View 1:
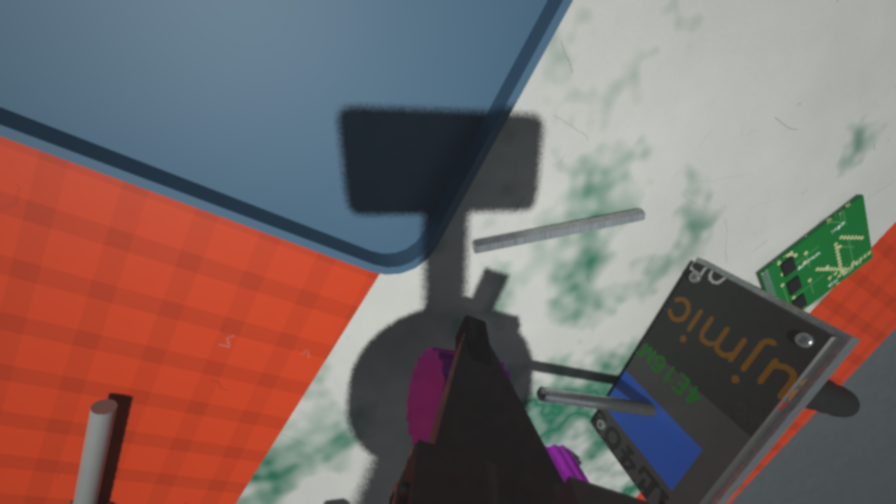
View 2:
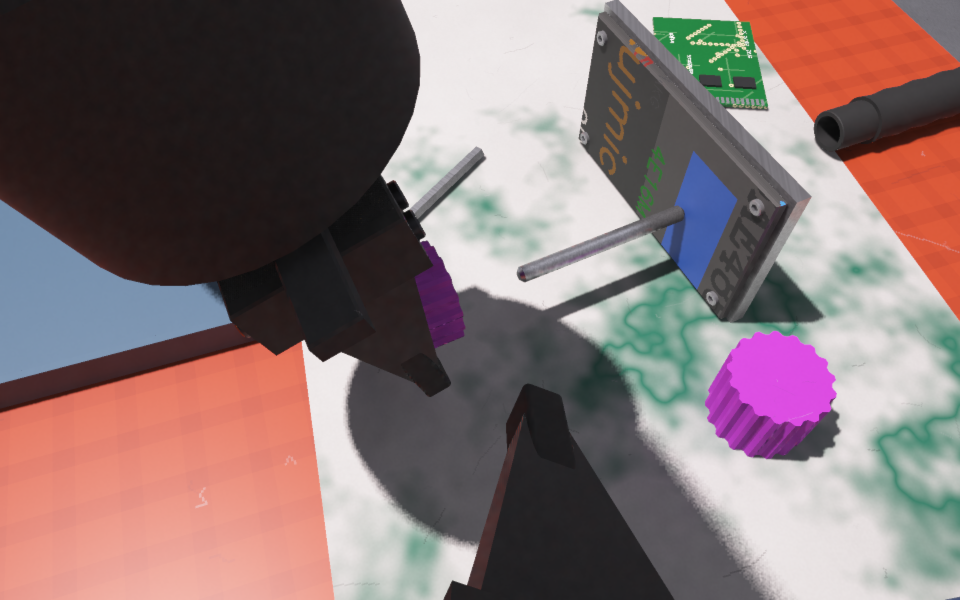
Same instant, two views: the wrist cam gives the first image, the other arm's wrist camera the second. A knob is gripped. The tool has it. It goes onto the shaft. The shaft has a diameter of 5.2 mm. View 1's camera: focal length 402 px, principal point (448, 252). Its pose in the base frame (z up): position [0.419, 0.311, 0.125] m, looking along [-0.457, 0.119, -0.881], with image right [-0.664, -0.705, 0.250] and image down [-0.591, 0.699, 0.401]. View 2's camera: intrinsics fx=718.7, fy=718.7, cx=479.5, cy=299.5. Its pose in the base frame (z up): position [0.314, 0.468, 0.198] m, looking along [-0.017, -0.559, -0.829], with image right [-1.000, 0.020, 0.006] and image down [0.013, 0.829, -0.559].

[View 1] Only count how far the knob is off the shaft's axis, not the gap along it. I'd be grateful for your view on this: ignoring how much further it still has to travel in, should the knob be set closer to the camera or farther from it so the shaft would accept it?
farther
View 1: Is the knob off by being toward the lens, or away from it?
Toward the lens, 6.4 mm.
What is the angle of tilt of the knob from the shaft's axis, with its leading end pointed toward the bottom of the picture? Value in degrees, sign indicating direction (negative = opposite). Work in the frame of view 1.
-1
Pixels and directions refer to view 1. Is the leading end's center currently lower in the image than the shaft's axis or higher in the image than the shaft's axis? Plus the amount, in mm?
5.5 mm lower
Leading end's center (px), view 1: (489, 403)
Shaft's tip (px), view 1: (539, 393)
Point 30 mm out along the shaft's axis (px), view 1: (467, 382)
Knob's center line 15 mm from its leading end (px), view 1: (448, 398)
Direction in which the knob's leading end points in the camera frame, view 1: [0.90, 0.24, 0.37]
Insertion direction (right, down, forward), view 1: [0.90, 0.25, 0.37]
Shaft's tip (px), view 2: (518, 275)
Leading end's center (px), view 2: (443, 289)
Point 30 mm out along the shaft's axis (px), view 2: (426, 311)
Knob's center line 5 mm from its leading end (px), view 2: (426, 295)
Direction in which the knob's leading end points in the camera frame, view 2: [0.90, -0.36, 0.25]
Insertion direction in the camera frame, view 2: [0.90, -0.36, 0.25]
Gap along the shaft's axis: 24.6 mm
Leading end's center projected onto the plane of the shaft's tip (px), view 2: (520, 259)
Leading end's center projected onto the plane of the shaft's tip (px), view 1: (549, 411)
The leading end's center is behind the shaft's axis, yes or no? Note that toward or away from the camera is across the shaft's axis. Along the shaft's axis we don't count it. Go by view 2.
No
